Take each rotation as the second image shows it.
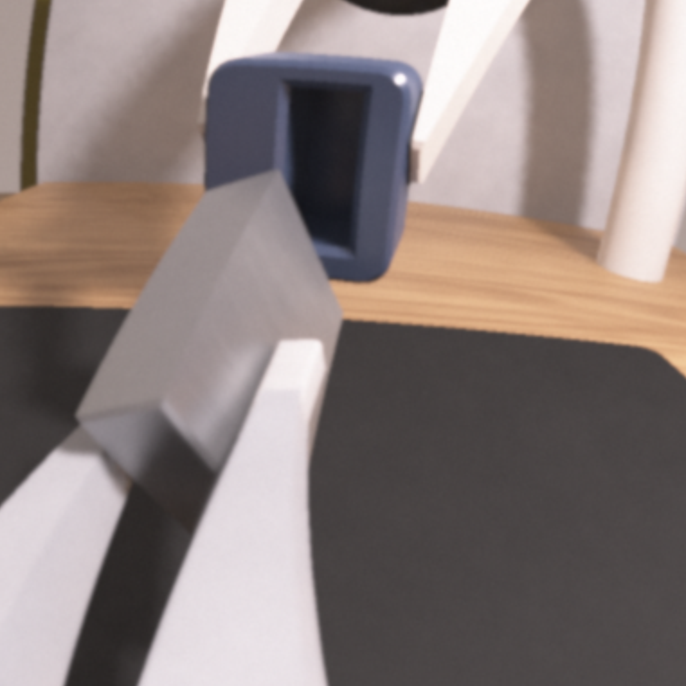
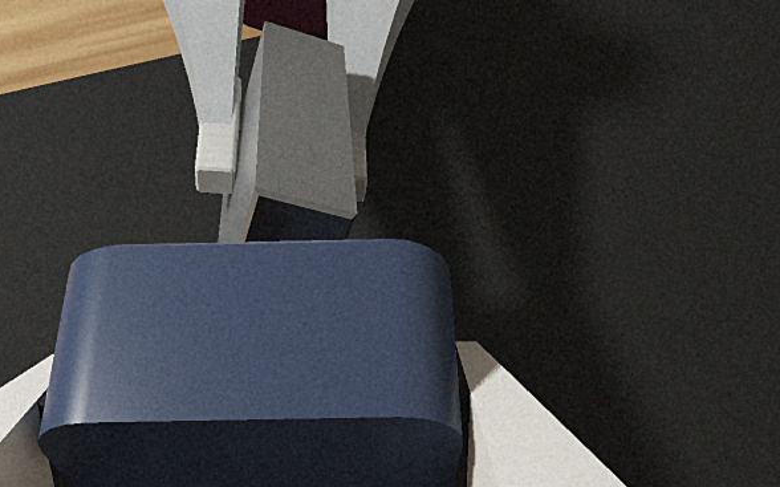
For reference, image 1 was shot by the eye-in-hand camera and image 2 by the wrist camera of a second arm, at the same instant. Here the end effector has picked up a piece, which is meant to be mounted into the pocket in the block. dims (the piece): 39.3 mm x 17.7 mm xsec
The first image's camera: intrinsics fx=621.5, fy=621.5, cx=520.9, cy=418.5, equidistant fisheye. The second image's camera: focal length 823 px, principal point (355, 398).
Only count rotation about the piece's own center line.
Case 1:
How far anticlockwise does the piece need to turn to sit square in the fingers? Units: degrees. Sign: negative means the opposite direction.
13
